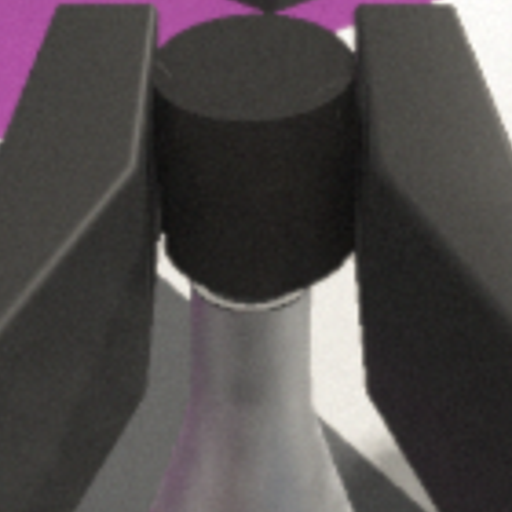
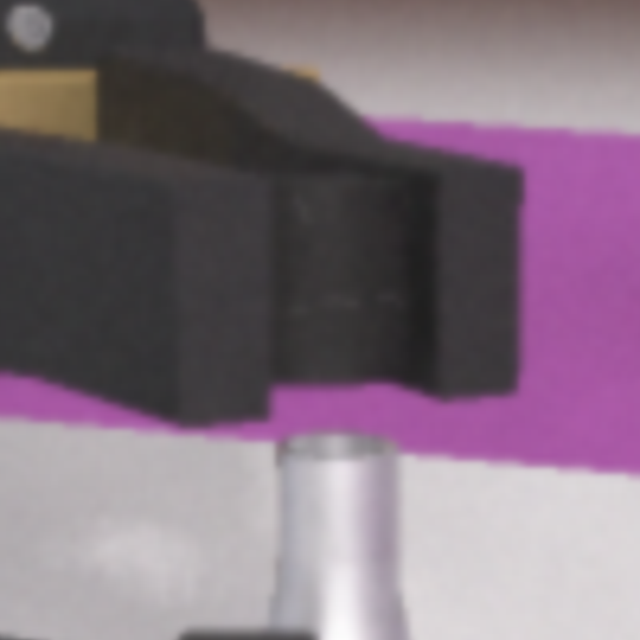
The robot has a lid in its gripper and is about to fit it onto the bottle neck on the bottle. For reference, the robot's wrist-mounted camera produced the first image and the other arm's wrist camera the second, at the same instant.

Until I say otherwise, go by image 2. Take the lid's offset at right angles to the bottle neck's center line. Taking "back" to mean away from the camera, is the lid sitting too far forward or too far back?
too far back
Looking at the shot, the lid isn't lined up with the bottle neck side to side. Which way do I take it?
Right
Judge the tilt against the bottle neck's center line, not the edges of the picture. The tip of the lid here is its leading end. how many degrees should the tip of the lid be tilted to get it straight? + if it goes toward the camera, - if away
-4°
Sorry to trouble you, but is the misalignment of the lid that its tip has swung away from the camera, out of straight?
No
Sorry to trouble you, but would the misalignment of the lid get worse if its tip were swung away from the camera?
No
